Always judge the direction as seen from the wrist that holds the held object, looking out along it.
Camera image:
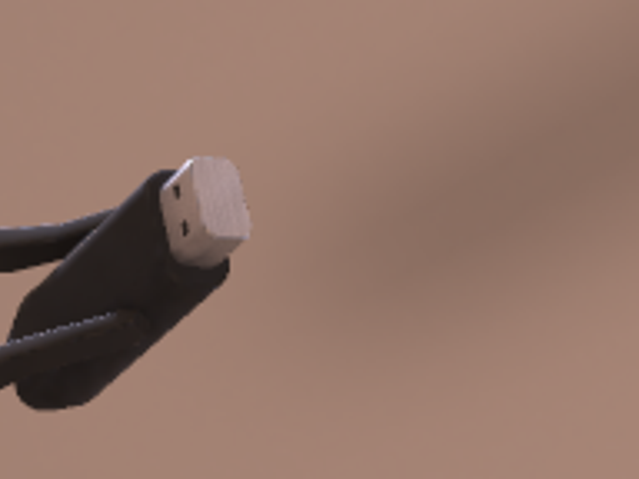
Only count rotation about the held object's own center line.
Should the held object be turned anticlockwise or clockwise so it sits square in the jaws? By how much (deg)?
28° anticlockwise
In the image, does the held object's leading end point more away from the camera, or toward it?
Toward
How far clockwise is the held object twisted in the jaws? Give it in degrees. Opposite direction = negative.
28
